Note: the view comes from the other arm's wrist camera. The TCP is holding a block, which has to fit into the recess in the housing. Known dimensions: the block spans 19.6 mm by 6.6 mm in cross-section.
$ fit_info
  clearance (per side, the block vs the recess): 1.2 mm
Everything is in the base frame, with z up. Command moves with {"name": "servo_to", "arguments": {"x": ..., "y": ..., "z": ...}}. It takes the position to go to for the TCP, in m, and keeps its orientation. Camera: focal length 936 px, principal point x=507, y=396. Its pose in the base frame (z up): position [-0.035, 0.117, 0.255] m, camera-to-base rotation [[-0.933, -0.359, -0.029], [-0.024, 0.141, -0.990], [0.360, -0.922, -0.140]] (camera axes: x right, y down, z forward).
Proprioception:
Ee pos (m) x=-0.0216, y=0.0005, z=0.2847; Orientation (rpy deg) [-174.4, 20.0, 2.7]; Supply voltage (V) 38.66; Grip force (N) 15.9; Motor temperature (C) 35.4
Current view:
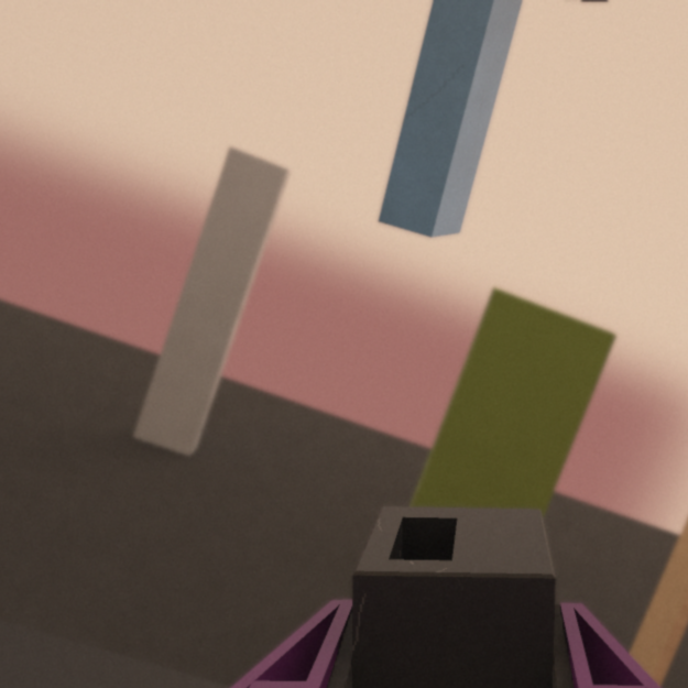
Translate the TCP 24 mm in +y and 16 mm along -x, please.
{"name": "servo_to", "arguments": {"x": -0.0376, "y": 0.0245, "z": 0.2847}}
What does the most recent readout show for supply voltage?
38.66 V
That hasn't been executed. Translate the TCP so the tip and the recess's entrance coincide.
{"name": "servo_to", "arguments": {"x": -0.0359, "y": -0.0165, "z": 0.2420}}
